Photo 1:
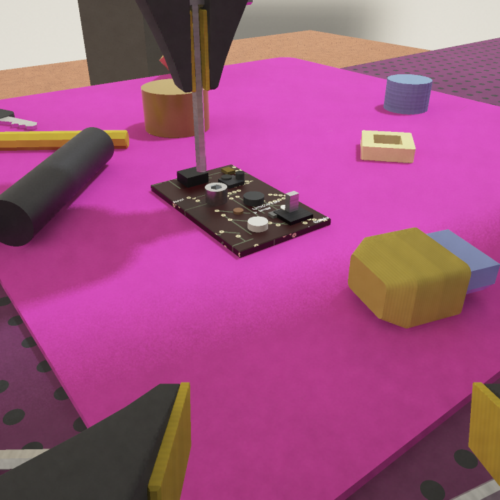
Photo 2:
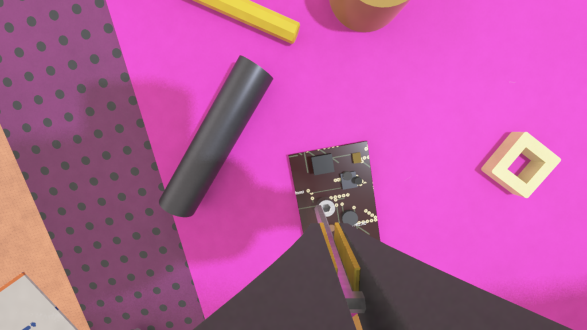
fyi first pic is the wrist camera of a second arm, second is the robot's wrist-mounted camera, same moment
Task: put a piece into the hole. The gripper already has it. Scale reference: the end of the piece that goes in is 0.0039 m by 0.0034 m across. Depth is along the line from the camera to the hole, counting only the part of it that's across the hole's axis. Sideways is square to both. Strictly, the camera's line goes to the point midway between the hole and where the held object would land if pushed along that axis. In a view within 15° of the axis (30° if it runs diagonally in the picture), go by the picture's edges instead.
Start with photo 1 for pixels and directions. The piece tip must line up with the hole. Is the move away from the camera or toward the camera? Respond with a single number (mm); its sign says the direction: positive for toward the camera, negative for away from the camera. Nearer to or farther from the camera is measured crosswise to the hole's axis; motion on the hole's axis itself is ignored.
1
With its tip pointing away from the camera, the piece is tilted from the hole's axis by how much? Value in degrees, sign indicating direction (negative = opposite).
0
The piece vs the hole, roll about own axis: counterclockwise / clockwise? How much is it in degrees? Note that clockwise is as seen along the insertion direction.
Can't tell exactly from this view: probably between 30 degrees clockwise and 0 degrees. I'd look again from closer, or from another side.
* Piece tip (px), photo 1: (201, 170)
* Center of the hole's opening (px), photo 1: (216, 187)
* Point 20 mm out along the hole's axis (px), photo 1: (214, 134)
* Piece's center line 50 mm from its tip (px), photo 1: (194, 22)
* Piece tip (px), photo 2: (318, 208)
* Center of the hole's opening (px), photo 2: (326, 208)
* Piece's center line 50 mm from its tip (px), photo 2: (341, 282)
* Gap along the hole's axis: 6 mm
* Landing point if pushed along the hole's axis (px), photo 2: (317, 203)
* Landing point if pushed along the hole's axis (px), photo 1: (202, 186)
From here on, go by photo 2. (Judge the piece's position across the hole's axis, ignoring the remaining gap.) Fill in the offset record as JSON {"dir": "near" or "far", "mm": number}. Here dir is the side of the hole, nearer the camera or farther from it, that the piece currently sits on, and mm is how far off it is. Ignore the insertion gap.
{"dir": "near", "mm": 4}
